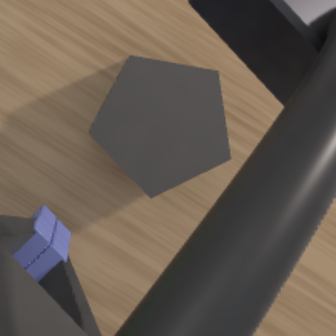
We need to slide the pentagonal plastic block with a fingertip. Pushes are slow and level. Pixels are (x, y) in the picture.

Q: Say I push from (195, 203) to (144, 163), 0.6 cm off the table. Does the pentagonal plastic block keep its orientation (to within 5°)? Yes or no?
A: No
